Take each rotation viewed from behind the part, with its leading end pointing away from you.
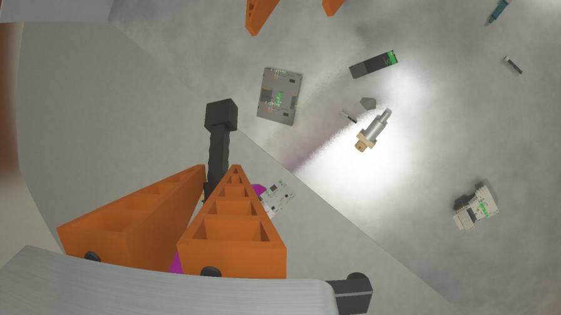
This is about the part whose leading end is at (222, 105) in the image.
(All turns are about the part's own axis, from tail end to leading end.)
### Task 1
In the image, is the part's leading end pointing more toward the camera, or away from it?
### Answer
Away

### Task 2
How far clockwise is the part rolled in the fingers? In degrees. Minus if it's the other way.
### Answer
-15.1
